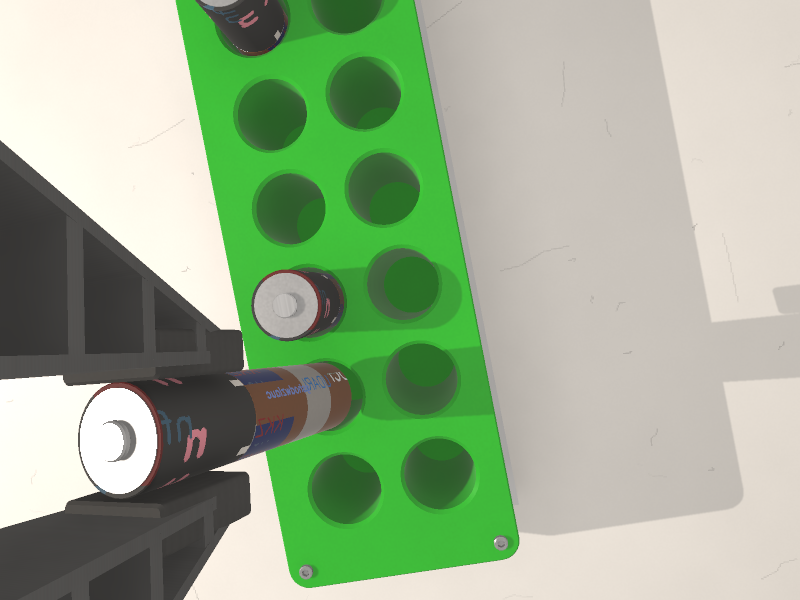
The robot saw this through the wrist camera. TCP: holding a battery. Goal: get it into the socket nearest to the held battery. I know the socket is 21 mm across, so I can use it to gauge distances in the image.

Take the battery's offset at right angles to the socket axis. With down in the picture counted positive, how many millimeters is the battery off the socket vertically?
-2.4 mm
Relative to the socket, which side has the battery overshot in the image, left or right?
Right
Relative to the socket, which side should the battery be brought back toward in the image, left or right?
Left
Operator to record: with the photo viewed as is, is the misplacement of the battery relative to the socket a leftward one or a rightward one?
Rightward
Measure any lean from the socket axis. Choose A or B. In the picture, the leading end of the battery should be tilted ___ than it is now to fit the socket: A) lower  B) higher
B
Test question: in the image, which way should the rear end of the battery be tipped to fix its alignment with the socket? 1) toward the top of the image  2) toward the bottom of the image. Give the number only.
2
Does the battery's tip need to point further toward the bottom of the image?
No
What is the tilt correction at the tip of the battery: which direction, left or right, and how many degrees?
Left, 16°
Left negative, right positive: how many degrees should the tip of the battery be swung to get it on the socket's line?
-16°
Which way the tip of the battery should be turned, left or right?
It should be turned to the left.
